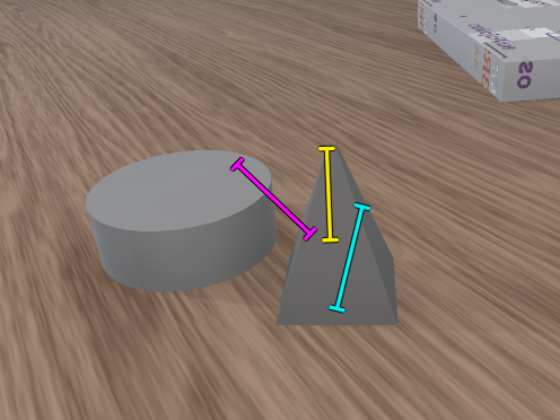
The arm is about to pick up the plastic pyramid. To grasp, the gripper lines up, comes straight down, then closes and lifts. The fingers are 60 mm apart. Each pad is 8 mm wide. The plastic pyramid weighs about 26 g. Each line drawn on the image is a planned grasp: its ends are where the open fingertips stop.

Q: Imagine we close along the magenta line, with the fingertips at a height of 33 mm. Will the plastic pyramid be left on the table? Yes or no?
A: Yes
